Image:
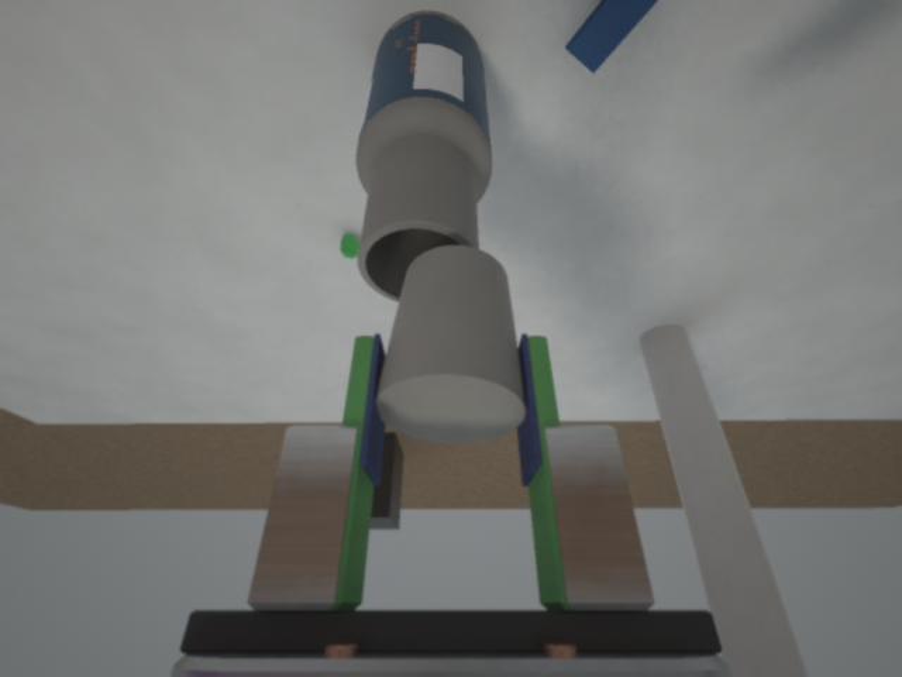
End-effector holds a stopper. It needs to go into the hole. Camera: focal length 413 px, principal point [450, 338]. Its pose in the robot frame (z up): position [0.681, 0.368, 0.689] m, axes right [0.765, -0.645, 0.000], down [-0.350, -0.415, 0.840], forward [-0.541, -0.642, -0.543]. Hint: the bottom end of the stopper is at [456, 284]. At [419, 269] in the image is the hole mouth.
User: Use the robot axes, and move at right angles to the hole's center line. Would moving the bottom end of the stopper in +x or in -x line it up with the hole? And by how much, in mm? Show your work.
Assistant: Move right ≈ -11.3 mm, along [0.74, -0.68, 0.00]
Move away from the camera ≈ 4.2 mm, along [-0.68, -0.74, 0.00]
x: -11.3 × 0.74 + 4.2 × -0.68 = -11.2 mm
Answer: -x, 11.2 mm
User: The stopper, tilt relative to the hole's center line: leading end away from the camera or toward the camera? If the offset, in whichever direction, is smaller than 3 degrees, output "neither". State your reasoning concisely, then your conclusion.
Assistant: If it were straight, the stopper would be seen about 50° from end-on
It's seen about 46° from end-on
Its rear end leans 50 - 46 = 4° toward the camera, so its leading end points away from the camera
Answer: Away
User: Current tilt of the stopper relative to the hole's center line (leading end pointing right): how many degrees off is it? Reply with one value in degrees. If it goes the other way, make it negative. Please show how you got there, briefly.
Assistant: Leading end at [456, 284]
30 mm back along its center line: [452, 373]
If it were straight, that would be at [457, 377]
The difference has a component of 5.9 px left
At about 4.03 px/mm, that's 5.9 / 4.03 = 1.5 mm
Its rear end leans asin(1.5 / 30) = 3° that way, so its leading end points right
Answer: 3
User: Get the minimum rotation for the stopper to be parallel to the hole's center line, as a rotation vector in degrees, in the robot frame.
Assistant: [4, 0, 0]
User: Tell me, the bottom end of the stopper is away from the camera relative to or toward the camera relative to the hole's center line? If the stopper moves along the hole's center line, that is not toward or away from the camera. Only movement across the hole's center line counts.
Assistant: Toward
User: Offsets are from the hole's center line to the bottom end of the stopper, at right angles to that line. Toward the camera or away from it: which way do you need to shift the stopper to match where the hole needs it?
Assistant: Away
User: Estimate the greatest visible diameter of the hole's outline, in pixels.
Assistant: 107 px
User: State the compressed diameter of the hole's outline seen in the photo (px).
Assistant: 72 px
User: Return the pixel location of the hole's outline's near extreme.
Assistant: [417, 228]
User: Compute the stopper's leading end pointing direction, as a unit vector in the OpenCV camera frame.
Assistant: [0.05, -0.80, 0.59]
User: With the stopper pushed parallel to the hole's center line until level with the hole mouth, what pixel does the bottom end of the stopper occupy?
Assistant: [456, 260]
